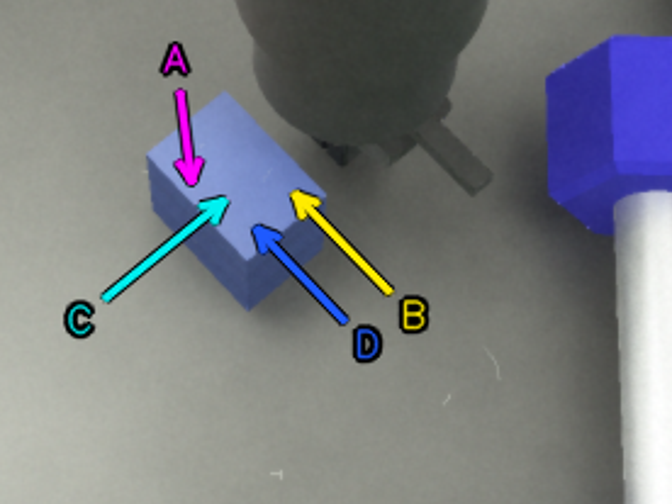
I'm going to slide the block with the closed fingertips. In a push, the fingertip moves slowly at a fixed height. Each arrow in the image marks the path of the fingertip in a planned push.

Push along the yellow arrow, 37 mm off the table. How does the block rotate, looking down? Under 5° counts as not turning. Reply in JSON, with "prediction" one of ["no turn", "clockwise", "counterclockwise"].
{"prediction": "counterclockwise"}
